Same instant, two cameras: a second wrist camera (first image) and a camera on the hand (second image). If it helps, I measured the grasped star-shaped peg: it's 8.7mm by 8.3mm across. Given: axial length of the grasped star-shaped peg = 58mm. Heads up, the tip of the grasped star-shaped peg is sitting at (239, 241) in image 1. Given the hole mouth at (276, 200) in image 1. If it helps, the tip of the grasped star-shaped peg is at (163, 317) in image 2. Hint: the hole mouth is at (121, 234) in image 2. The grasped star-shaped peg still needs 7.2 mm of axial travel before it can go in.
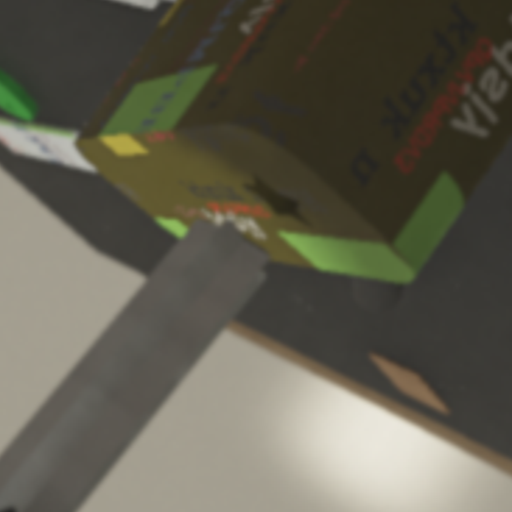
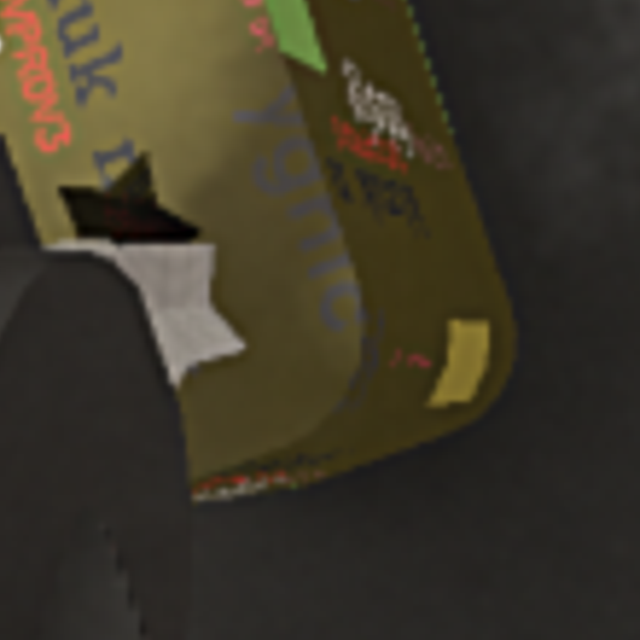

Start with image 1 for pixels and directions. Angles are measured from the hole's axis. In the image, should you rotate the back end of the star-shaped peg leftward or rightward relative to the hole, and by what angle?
Rightward, 3.6°
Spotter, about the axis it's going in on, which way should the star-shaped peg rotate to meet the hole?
Counterclockwise
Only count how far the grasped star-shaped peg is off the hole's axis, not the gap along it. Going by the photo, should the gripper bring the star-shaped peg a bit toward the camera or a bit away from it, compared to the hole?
A bit away from the camera, 6.9 mm.
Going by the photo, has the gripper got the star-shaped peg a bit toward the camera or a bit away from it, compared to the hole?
A bit toward the camera, 6.9 mm.
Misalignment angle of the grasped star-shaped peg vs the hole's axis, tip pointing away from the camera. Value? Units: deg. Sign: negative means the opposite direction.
+8.4
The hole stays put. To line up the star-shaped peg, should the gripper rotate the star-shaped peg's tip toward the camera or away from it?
Rotate the tip 8.4° toward the camera.
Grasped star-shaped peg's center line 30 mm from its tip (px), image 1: (34, 491)
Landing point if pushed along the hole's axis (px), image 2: (211, 321)
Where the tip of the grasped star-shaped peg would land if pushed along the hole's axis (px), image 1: (282, 180)
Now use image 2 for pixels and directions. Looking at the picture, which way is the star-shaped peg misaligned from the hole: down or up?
Down
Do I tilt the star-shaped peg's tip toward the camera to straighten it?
Yes.
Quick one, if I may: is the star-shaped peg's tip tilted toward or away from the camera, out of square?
Away
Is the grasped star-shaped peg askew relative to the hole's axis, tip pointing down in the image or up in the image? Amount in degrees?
Up, 2.6°
